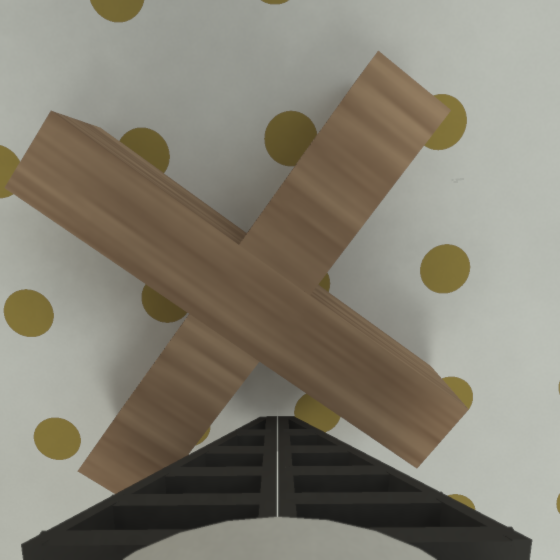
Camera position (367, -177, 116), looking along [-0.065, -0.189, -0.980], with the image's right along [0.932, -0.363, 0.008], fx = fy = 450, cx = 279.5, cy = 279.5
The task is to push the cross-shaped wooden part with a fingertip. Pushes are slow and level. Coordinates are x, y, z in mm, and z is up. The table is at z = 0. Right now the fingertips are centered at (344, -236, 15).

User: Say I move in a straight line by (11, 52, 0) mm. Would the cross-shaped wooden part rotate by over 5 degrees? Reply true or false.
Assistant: false

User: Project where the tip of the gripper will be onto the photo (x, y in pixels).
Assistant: (237, 236)

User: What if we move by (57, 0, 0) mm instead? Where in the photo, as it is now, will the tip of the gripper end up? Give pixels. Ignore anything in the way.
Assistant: (501, 368)

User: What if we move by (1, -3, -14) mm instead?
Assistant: (284, 424)

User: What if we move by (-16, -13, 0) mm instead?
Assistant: (237, 511)
